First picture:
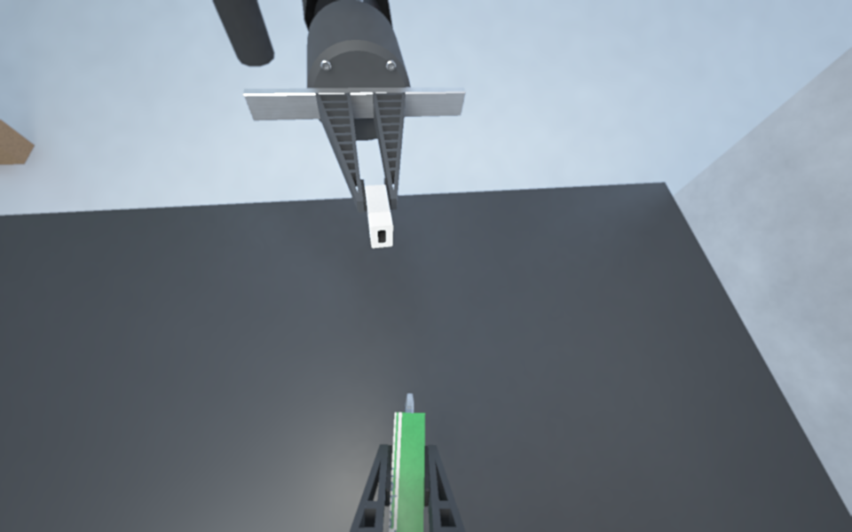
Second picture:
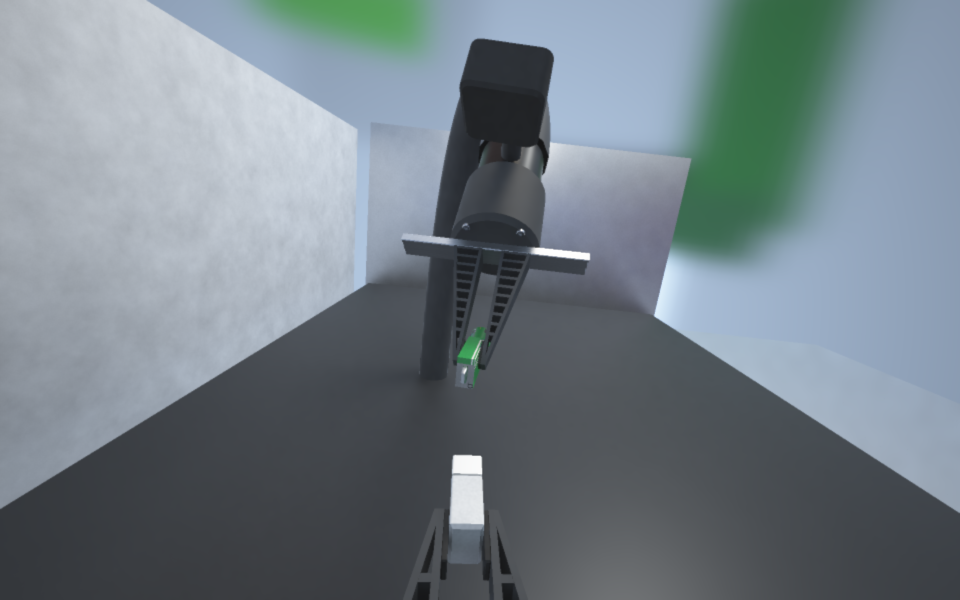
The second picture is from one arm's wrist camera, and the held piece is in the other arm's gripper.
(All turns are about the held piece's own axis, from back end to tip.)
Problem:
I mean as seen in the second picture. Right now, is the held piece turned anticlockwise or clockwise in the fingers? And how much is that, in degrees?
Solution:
0 degrees
